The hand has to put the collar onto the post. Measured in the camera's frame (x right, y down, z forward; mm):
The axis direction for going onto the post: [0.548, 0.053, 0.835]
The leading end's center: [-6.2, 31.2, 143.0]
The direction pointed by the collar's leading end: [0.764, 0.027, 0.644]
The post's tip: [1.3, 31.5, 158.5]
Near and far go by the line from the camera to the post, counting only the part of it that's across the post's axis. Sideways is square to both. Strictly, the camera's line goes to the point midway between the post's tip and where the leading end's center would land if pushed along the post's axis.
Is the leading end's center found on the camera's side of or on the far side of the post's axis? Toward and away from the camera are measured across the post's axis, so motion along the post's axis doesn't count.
camera's side
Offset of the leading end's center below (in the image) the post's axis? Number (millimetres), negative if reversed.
1.2
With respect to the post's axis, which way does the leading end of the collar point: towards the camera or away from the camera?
towards
